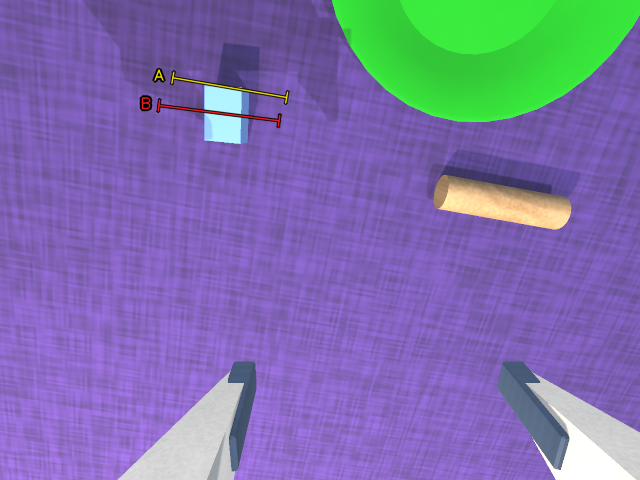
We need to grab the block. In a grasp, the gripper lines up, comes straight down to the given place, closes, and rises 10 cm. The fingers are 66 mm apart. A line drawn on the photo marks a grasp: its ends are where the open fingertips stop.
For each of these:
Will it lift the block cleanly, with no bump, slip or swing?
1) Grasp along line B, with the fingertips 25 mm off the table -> No
